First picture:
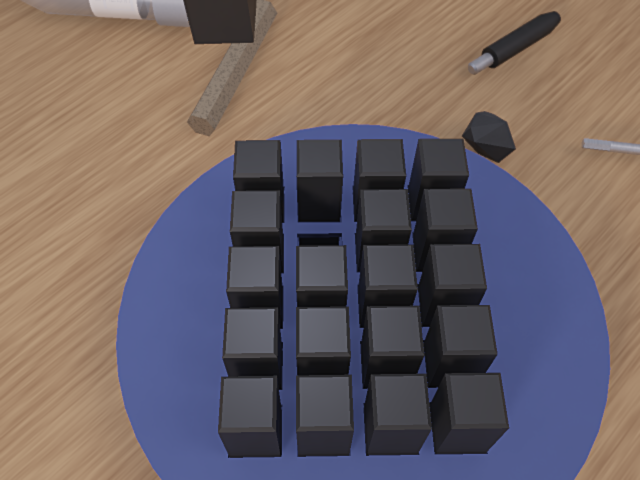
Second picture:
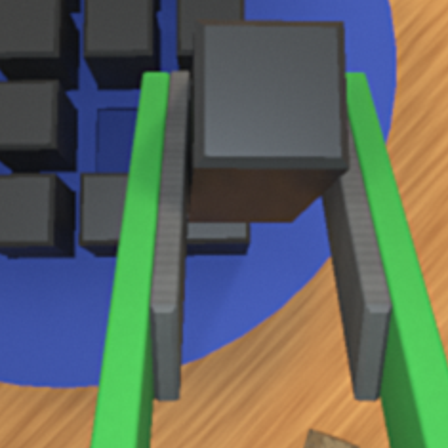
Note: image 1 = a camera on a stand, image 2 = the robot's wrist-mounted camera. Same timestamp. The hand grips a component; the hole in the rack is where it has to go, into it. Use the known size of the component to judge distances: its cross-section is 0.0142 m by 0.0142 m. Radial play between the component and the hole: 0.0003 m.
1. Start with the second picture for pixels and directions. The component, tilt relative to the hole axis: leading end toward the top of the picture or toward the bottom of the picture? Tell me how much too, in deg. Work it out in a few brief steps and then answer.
Leading end at (239, 172)
30 mm back along its center line: (258, 125)
If it were straight, that would be at (246, 125)
The difference has a component of 0.2 px toward the top of the picture
At about 9.11 px/mm, that's 0.2 / 9.11 = 0.0 mm
Its top leans asin(0.0 / 30) = 0° that way
=> 0 degrees
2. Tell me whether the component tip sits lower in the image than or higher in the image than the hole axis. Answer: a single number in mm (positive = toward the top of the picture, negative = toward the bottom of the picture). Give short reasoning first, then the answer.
Leading end at (239, 172), hole at (128, 139)
Gap along the axis ≈ 75.8 mm
Pushed straight in, it lands at (230, 230)
Its miss has a component of 91.1 px toward the bottom of the picture
Scale that way ≈ 4.41 px/mm
Offset = 91.1 / 4.41 = 20.7 mm
=> -20.7
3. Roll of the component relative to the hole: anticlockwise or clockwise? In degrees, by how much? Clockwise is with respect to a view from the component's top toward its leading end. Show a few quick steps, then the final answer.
Across its leading end, its midline runs from (195, 172) to (283, 173)
Matched to the hole, that would run from (195, 173) to (283, 172)
So it's rolled about 1° clockwise
=> clockwise, 1 degree
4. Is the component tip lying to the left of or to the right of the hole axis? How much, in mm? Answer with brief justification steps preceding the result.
Leading end at (239, 172), hole at (128, 139)
Gap along the axis ≈ 75.8 mm
Pushed straight in, it lands at (230, 230)
Its miss has a component of 103.0 px to the right
Scale that way ≈ 4.45 px/mm
Offset = 103.0 / 4.45 = 23.1 mm
=> right, 23.1 mm
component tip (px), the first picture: (226, 25)
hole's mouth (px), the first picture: (319, 252)
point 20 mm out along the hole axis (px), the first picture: (320, 220)
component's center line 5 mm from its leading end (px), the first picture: (223, 9)
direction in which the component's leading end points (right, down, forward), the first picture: [0.04, 0.50, 0.86]
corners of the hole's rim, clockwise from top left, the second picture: (96, 108), (161, 107), (161, 171), (95, 172)
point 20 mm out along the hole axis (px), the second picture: (119, 119)
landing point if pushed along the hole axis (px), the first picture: (251, 199)
